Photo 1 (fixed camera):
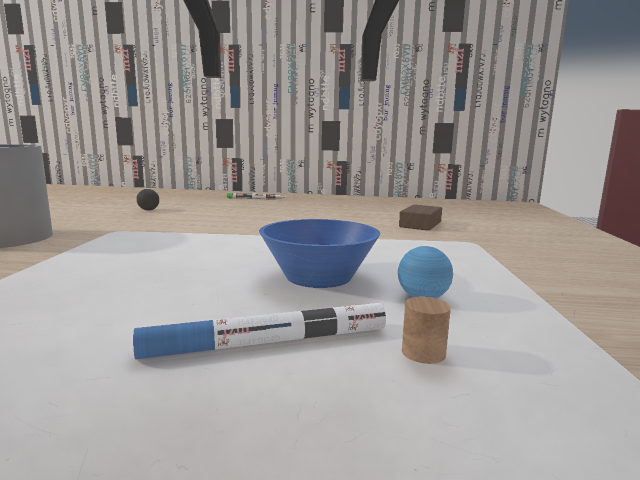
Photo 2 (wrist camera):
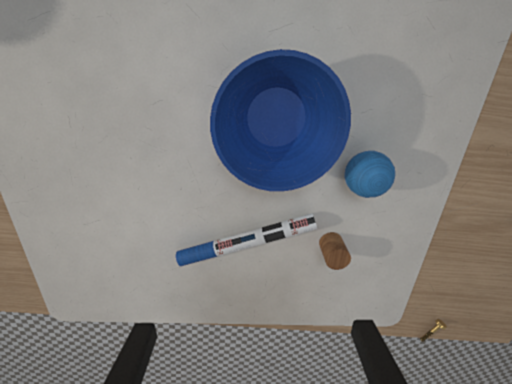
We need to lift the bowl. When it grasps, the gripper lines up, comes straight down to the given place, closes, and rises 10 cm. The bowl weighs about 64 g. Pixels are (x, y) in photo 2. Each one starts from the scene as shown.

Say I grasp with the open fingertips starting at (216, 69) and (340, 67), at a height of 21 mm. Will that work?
No

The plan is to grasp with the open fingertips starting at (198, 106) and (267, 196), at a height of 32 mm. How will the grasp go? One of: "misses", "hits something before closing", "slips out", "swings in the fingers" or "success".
slips out
